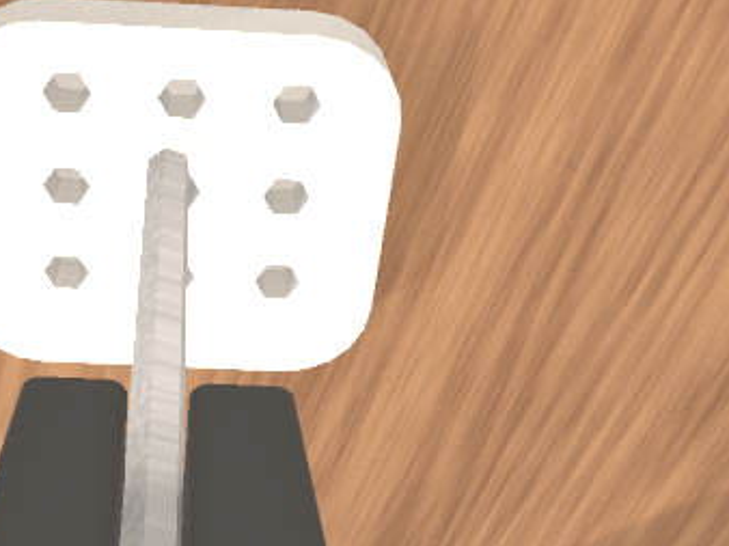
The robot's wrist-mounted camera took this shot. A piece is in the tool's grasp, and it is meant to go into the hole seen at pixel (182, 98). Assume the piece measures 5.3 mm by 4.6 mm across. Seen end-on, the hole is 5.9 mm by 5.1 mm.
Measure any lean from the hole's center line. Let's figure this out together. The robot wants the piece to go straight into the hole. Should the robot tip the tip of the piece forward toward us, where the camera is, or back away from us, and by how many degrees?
Back away from us, 5 degrees.
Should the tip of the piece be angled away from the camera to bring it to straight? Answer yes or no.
yes
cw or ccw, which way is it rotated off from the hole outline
cw
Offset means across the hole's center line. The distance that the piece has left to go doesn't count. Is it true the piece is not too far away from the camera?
No
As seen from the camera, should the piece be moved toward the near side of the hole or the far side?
near
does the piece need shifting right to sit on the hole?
yes
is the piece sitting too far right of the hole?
no
